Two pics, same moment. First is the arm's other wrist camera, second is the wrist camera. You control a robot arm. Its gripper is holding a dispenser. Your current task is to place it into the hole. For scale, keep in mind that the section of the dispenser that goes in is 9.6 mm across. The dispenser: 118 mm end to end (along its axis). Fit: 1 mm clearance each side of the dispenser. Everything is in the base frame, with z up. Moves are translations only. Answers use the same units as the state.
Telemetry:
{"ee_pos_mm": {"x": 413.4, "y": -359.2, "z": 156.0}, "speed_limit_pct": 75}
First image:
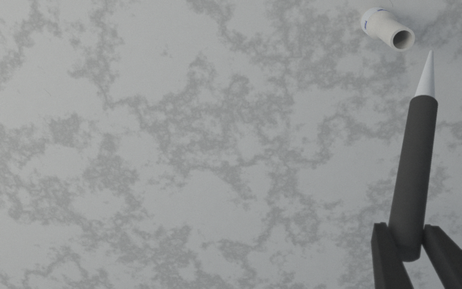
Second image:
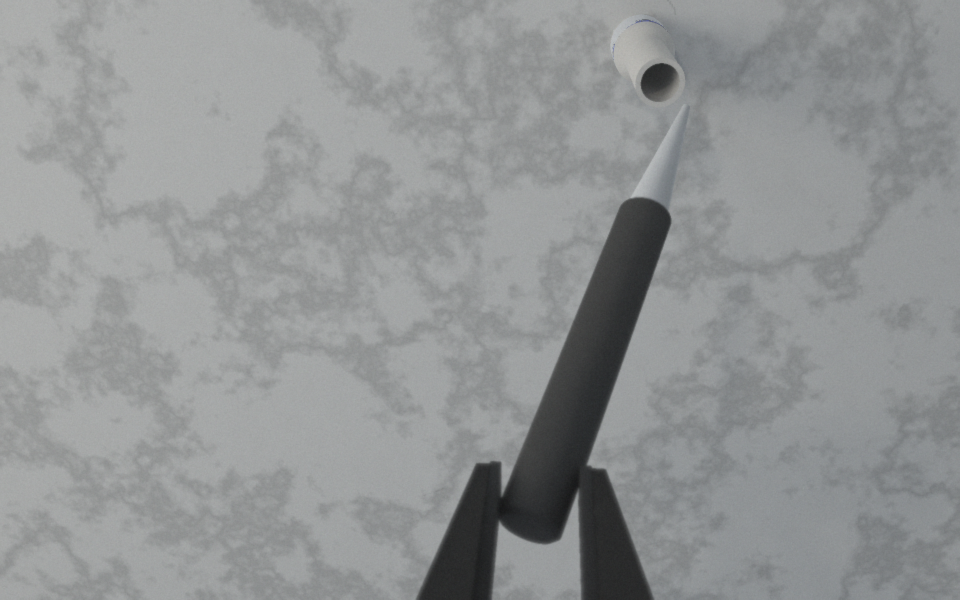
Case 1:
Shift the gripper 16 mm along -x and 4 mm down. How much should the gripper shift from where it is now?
{"x": -16.0, "y": 0.0, "z": -4.0}
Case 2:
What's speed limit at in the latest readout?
75%
